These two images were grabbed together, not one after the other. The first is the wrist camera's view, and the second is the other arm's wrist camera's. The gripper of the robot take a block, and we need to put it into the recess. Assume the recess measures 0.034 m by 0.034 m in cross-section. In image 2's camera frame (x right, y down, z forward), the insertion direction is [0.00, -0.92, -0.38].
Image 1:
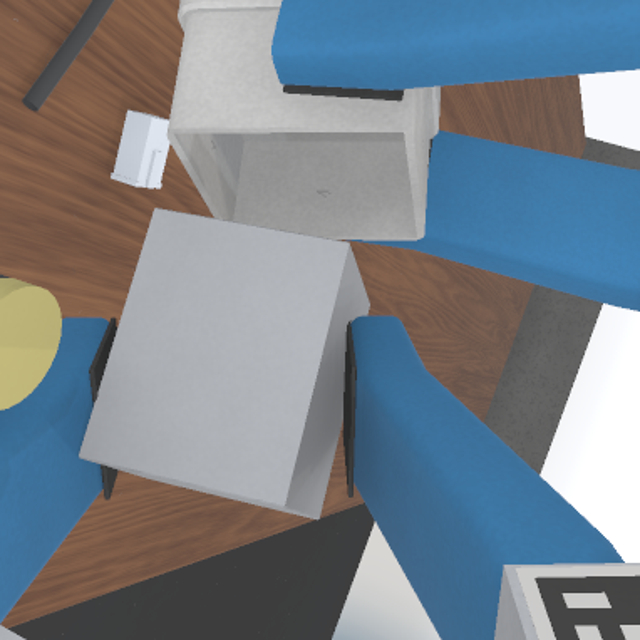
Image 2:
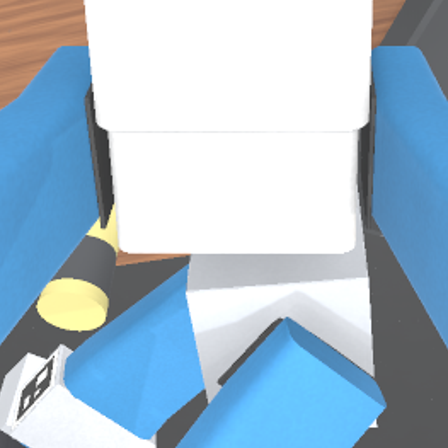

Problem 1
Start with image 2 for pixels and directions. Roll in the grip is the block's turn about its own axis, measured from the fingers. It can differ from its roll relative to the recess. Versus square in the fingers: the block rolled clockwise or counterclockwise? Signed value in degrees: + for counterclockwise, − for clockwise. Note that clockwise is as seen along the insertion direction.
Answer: 10
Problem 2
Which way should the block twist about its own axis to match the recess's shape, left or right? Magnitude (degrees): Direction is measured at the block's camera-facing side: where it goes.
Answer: 1 degree left
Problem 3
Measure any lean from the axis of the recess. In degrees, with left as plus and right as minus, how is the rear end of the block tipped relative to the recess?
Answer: -5°
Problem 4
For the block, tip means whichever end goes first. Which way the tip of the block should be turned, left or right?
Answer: It should be turned to the right.
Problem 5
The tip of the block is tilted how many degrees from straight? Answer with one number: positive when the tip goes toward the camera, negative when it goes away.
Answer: +9°
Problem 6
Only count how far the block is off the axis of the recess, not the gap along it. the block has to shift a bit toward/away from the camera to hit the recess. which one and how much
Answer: toward, 6 mm
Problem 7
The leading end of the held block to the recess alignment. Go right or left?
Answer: Left
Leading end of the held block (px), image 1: (271, 258)
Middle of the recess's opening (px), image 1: (306, 190)
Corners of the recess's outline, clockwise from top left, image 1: (173, 133), (403, 132), (417, 237), (231, 234)
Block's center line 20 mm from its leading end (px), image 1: (240, 375)
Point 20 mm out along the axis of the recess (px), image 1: (293, 305)
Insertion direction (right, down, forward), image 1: [0.09, -0.94, 0.34]
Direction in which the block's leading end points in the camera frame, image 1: [0.23, -0.94, 0.24]
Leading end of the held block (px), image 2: (276, 224)
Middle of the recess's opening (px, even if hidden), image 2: (243, 192)
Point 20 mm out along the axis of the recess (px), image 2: (246, 290)
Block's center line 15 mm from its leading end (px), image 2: (284, 284)
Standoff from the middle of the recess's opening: 10 mm
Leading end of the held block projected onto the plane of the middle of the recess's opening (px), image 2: (276, 176)
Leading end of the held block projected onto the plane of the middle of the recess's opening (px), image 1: (277, 205)
